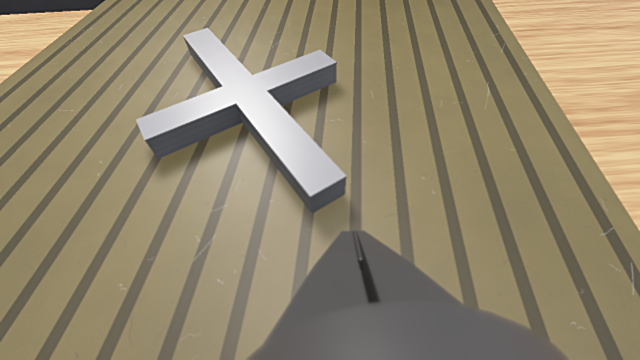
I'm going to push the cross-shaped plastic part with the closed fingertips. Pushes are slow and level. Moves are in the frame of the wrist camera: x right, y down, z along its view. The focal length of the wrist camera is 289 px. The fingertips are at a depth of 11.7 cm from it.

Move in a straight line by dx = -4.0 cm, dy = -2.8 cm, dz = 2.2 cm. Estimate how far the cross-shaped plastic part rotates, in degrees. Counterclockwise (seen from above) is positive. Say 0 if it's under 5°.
-8

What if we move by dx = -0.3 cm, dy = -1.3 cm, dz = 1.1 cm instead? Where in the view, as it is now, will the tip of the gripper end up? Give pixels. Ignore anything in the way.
(342, 201)

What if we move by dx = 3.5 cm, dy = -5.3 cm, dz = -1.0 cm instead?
(449, 97)
